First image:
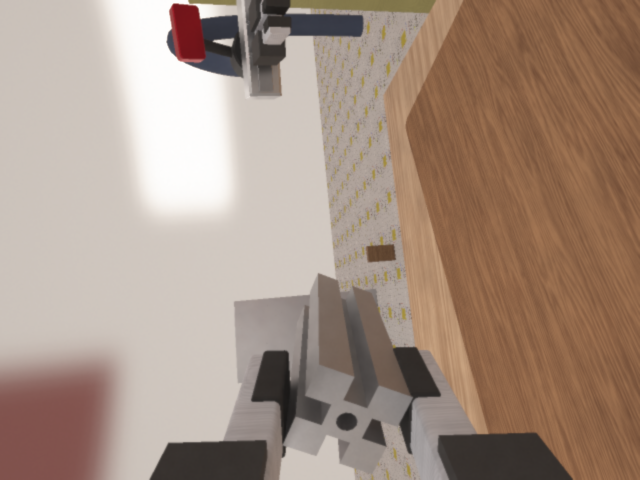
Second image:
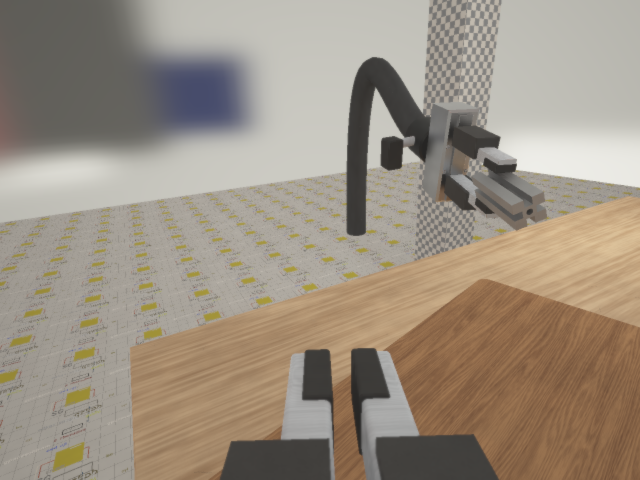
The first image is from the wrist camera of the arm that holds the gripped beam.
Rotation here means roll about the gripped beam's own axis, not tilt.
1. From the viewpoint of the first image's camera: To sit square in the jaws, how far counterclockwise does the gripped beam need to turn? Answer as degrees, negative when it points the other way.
23

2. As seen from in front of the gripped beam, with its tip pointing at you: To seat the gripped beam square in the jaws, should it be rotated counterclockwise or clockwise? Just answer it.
clockwise
